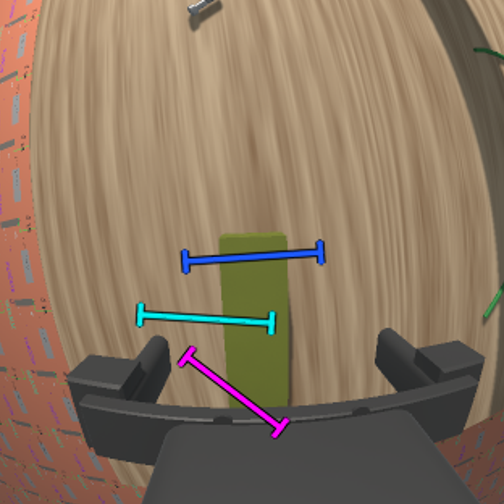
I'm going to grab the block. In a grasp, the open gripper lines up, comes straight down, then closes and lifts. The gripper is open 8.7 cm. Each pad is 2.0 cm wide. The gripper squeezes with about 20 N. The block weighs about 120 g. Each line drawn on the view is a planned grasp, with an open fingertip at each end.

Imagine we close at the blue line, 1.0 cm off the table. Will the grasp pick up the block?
Yes.
